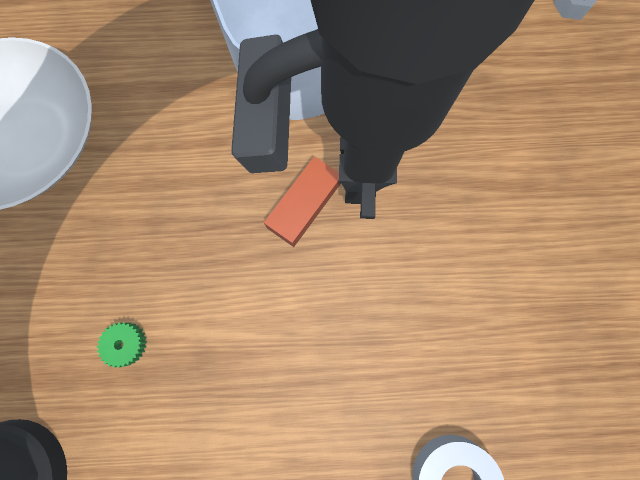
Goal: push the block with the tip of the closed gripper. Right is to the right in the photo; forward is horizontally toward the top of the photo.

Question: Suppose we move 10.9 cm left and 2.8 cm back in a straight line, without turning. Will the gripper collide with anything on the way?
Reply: Yes.
